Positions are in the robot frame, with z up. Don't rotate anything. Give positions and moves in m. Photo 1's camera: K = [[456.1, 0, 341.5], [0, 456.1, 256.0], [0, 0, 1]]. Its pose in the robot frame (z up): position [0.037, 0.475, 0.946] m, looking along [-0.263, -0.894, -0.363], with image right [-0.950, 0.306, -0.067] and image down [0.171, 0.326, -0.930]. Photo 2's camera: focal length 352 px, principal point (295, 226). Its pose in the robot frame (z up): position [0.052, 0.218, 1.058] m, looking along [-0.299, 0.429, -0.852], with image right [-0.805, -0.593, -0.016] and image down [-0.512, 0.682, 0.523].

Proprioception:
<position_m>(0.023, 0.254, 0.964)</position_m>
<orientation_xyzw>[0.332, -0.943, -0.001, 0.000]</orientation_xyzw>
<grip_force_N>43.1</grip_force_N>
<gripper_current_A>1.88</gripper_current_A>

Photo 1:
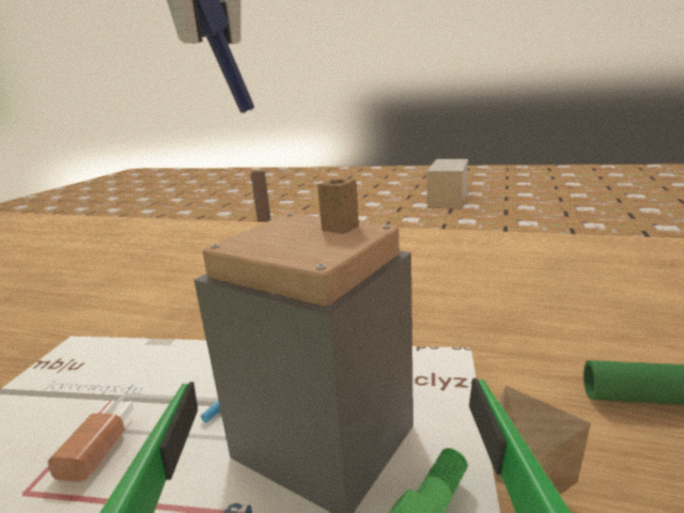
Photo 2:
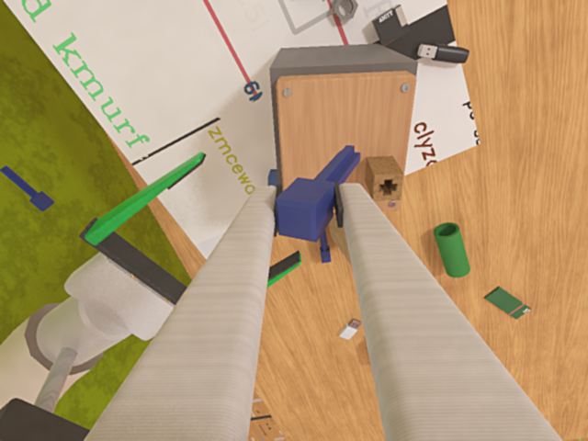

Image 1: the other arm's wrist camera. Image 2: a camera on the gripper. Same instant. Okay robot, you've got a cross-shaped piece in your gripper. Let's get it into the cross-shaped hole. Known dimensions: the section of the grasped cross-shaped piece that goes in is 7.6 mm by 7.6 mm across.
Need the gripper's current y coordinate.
0.254 m
